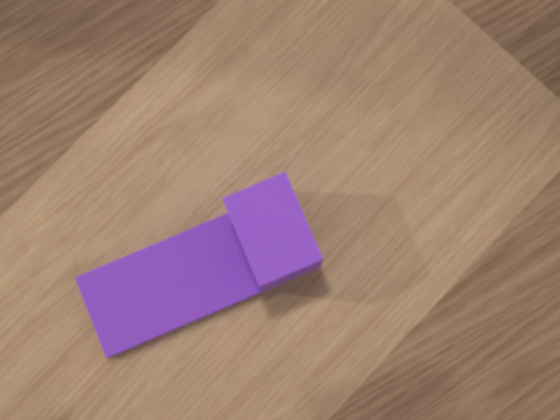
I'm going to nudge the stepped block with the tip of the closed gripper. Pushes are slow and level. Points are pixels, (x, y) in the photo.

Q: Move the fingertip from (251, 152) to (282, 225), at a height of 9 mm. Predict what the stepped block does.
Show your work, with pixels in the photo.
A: In the photo, it goes mostly down.
The center of mass is at (240, 251).
The push's line passes right of the center of mass.
Pushing down, right of the center of mass, turns it clockwise.
Answer: It slides, and turns clockwise by about 20° (seen from above).
